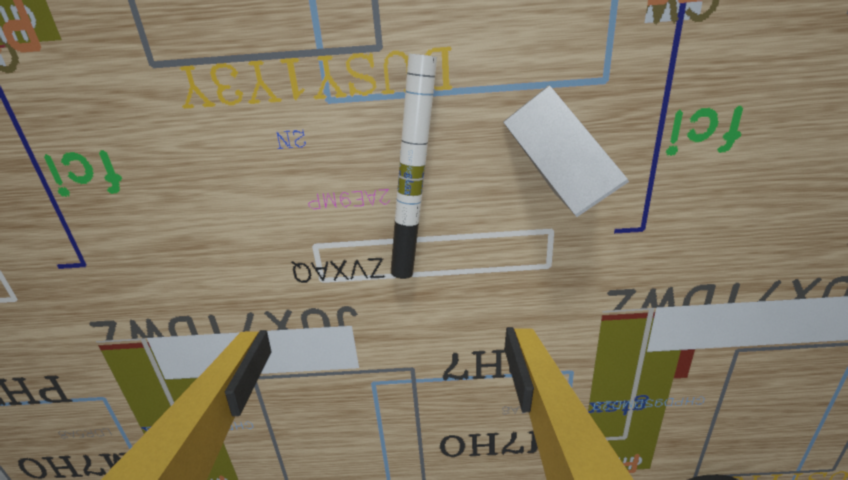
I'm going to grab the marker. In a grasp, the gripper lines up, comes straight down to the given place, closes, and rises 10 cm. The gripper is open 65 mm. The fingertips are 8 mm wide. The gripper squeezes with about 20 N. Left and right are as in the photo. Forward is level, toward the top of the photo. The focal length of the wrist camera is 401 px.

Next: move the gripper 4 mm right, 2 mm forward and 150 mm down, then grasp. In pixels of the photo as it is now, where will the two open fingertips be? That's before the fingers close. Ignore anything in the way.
[359, 179] and [465, 178]

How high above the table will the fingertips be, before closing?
15 mm

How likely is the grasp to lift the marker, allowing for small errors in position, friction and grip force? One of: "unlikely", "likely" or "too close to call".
unlikely

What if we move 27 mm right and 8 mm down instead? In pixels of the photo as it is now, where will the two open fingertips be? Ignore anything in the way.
[371, 323] and [591, 320]

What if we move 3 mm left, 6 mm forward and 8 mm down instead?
[265, 305] and [489, 303]

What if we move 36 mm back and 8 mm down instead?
[295, 411] and [491, 409]

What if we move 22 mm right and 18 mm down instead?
[359, 303] and [564, 301]
